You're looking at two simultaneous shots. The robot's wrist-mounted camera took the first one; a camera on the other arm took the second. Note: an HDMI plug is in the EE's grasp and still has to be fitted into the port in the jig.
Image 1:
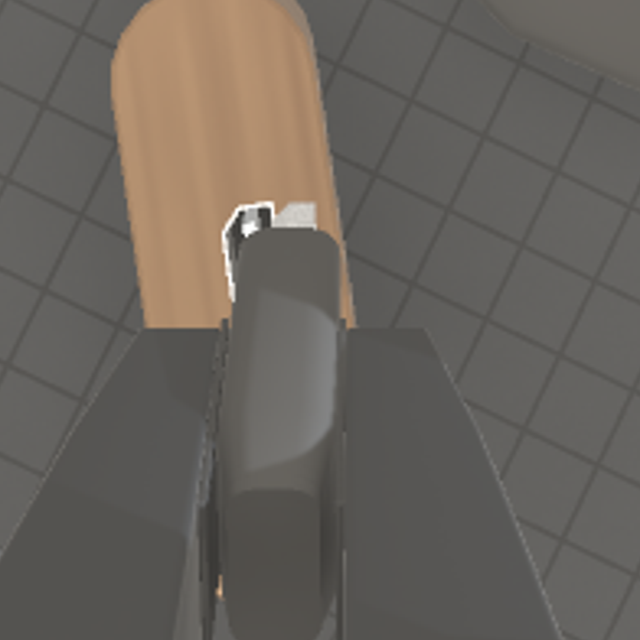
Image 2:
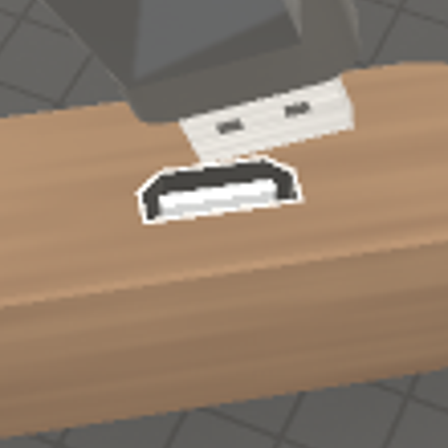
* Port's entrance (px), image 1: [255, 275]

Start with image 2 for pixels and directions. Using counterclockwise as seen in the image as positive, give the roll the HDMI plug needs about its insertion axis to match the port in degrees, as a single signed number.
8

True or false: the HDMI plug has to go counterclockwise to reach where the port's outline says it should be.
True.
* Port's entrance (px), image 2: [217, 187]
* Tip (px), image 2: [276, 129]
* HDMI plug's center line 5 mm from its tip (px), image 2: [259, 93]

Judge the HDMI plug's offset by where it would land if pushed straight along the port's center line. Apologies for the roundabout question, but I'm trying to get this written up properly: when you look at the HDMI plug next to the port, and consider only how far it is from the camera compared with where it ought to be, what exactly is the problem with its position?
It's too close to the camera

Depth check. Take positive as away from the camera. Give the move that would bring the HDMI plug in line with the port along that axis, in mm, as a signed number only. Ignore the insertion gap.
+4.0
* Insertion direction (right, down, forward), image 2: [-0.01, 0.55, 0.83]
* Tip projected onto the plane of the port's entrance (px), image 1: [295, 230]
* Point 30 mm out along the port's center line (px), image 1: [244, 360]
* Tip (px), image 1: [294, 262]
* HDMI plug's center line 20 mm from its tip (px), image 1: [285, 390]

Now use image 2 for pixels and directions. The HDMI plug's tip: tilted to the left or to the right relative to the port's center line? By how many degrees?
20° right

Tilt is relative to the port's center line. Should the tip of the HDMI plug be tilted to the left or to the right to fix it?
The tip should be tilted to the left.
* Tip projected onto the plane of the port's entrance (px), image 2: [271, 223]
